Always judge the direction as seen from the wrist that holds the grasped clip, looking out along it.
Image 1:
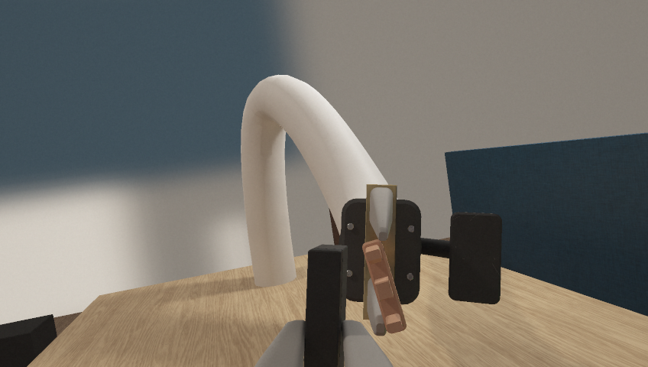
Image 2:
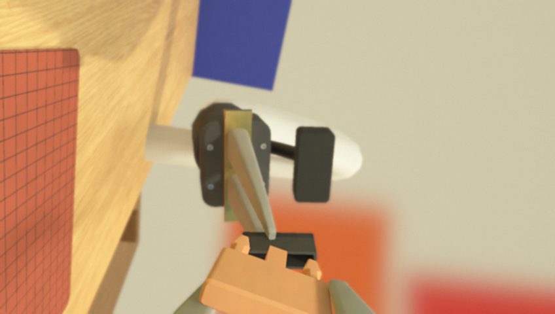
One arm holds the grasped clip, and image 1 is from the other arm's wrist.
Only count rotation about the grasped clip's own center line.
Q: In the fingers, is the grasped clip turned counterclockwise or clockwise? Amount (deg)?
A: 18° clockwise

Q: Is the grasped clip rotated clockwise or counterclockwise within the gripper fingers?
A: Clockwise
